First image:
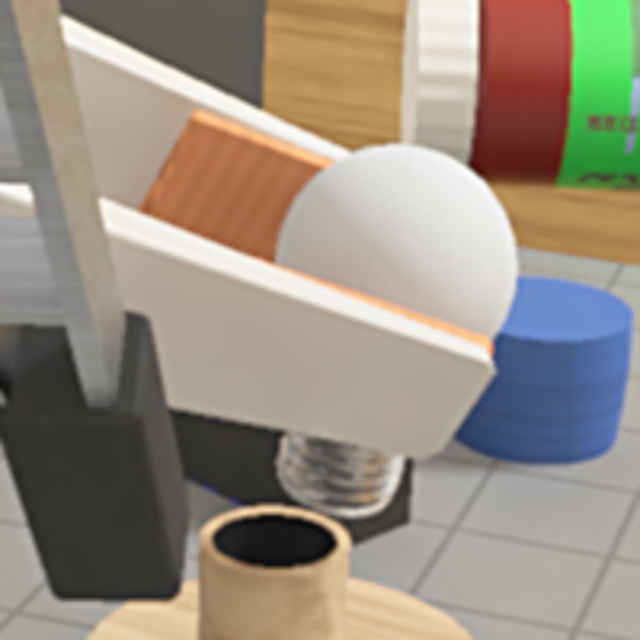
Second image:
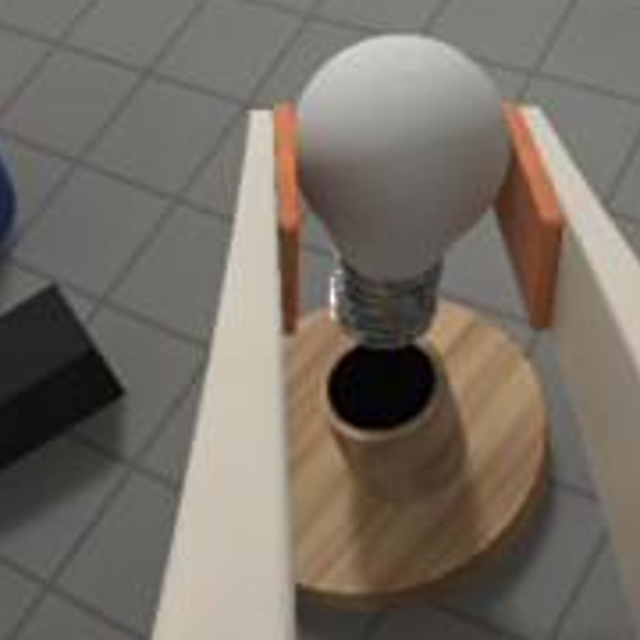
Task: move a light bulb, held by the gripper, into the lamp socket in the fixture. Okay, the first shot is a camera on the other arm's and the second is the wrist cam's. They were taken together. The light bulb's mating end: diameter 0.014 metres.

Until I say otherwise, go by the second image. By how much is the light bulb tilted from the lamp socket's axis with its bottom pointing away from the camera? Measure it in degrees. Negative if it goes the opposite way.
-3

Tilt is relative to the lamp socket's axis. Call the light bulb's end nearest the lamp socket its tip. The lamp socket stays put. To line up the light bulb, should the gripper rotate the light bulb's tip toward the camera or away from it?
Rotate the tip 3° away from the camera.

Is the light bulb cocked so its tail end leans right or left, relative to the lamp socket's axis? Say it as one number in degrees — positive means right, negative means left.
16

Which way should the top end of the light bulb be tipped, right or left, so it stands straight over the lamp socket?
It should be tipped left.

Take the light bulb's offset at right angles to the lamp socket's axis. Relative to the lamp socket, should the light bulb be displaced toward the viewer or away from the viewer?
Toward the viewer

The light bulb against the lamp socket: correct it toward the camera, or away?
toward the camera
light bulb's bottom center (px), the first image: (334, 481)
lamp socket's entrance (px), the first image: (275, 540)
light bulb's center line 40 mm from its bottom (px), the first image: (419, 187)
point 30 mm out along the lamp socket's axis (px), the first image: (284, 298)
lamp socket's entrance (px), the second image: (381, 383)
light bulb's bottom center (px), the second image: (383, 310)
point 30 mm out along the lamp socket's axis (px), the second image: (332, 258)
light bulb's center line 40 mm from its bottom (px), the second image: (406, 79)
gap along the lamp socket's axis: 8.2 mm
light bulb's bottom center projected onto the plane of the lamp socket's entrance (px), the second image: (395, 342)
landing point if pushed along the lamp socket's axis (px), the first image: (331, 545)

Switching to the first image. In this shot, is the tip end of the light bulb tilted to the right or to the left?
It's tilted to the left.
